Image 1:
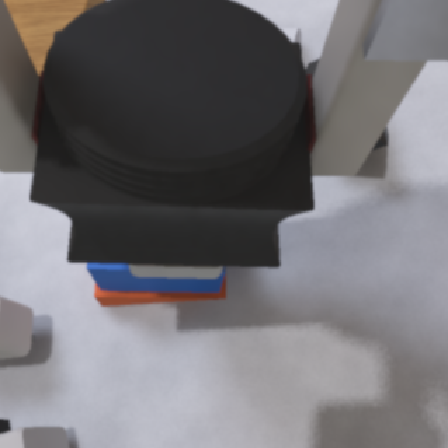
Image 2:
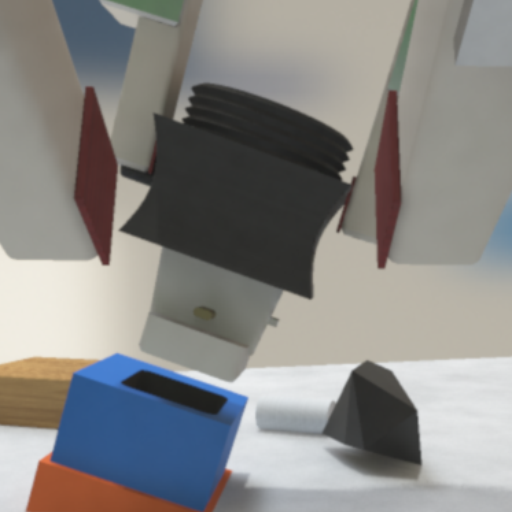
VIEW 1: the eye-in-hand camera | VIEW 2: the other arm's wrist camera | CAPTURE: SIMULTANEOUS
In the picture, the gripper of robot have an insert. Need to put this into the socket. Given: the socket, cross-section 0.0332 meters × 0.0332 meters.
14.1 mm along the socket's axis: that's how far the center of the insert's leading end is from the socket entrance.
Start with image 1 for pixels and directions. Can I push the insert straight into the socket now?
Not yet. Shift the insert 0.0029 m to the left and 0.0147 m away from the viewer. Then slide it straight in.
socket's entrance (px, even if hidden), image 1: (167, 217)
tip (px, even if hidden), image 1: (177, 237)
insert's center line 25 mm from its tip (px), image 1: (177, 203)
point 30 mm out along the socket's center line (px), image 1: (164, 178)
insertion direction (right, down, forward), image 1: [-0.04, 0.30, 0.95]
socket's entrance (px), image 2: (177, 391)
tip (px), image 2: (193, 361)
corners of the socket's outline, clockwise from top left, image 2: (117, 383), (142, 368), (229, 397), (215, 416)
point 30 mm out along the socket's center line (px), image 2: (202, 306)
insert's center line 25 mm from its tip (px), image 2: (218, 286)
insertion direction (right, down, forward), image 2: [-0.31, 0.92, 0.24]
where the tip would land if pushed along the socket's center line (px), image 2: (181, 403)
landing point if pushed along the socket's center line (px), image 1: (177, 251)
